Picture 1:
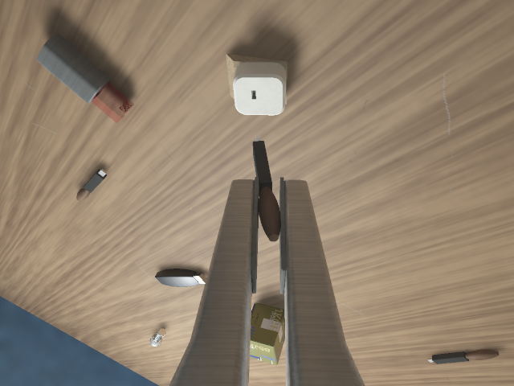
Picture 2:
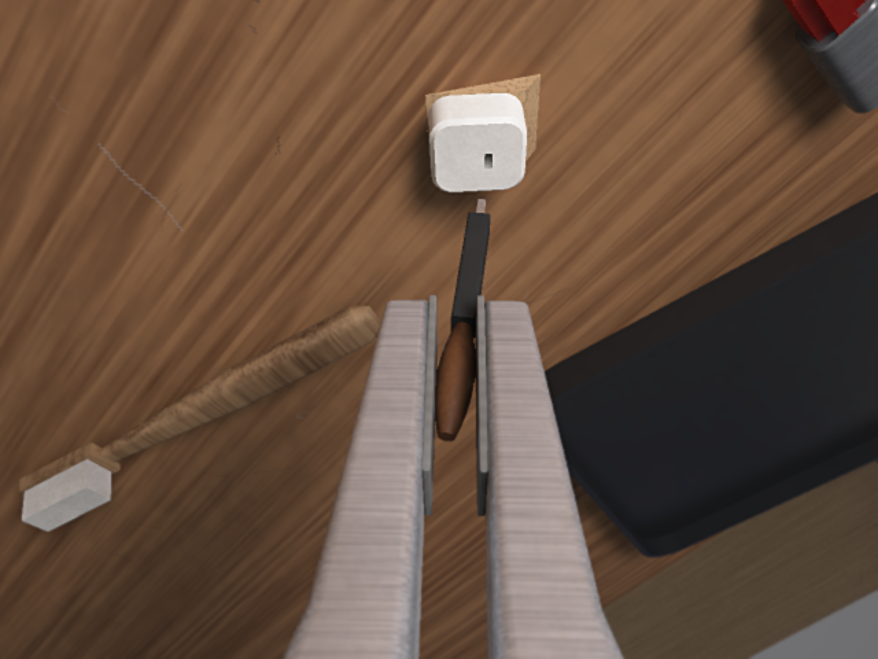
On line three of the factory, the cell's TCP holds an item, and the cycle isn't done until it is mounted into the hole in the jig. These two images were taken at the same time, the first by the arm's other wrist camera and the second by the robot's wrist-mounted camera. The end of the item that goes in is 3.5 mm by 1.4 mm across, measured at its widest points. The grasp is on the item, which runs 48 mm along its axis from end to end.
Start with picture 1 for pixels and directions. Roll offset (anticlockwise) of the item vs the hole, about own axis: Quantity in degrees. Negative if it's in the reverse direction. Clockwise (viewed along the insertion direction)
-2
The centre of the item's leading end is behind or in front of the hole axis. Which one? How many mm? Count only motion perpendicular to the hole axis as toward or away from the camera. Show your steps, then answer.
Picture 1: tip at (257, 140), hole at (253, 94)
Picture 2: tip at (481, 205), hole at (488, 161)
Let g be the gap along the axis, d the offset away from picture 1's camera, and s the offset to the right in picture 1
s ≈ 3.6 mm
In picture 1 it looks 15.6 mm out along the axis: 0.55 g + 0.83 d - 0.02 s = 15.6
In picture 2 it looks 7.8 mm out along the axis: 0.6 g - 0.77 d - 0.21 s = 7.8
Solving: g = 20.8 mm, d = 5.1 mm
Answer: 5.1 mm behind
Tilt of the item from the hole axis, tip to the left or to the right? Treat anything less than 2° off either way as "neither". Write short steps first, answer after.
Tip at (257, 140)
30 mm back along its center line: (266, 195)
If it were straight, that would be at (249, 203)
The difference has a component of 15.3 px to the right
At about 3.27 px/mm, that's 15.3 / 3.27 = 4.7 mm
Its rear end leans asin(4.7 / 30) = 9° that way, so its tip points to the left
Answer: Left
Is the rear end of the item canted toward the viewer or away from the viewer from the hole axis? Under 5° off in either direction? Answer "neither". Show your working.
Tip at (257, 140)
30 mm back along its center line: (266, 195)
If it were straight, that would be at (249, 203)
The difference has a component of 8.8 px toward the viewer
At about 2.18 px/mm, that's 8.8 / 2.18 = 4.0 mm
Its rear end leans asin(4.0 / 30) = 8° that way, so its tip points away from the viewer
Answer: Toward
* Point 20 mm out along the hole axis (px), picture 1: (248, 127)
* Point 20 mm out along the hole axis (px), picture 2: (496, 225)
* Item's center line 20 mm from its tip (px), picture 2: (468, 290)
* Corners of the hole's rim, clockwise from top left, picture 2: (484, 154), (492, 153), (492, 168), (484, 169)
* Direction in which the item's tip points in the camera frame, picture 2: [0.14, -0.82, 0.56]
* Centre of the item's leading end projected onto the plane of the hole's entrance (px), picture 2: (475, 139)
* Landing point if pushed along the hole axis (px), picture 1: (261, 107)
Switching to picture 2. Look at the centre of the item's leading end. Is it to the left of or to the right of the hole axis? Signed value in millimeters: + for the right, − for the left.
-2.3
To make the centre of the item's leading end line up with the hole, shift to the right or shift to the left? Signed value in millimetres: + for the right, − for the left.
2.3
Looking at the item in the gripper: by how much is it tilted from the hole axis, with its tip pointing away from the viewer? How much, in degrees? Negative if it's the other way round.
-5
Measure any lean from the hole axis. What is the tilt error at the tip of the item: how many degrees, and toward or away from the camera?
5° toward the camera
